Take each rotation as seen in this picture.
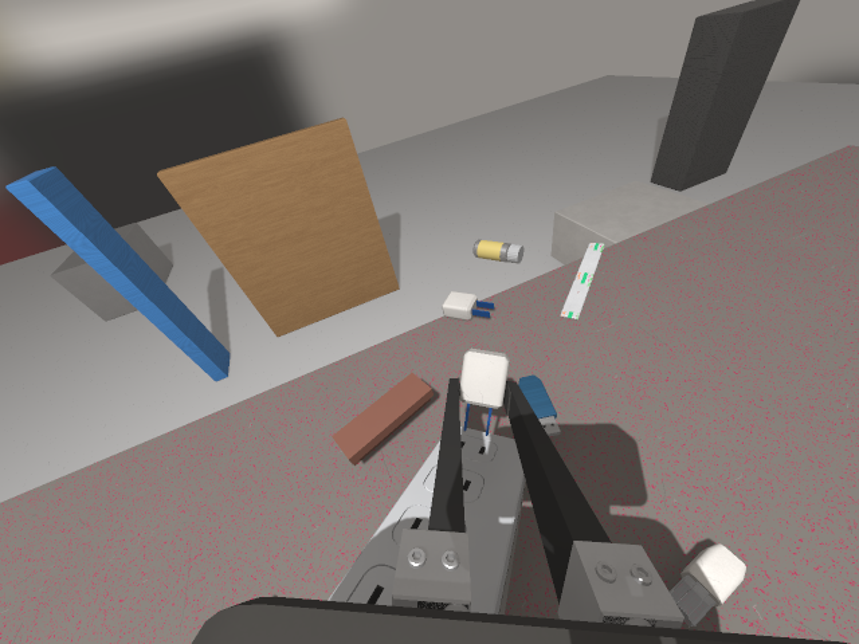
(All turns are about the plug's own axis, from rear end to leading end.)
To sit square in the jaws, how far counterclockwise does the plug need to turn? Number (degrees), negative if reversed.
11
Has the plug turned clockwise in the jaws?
yes
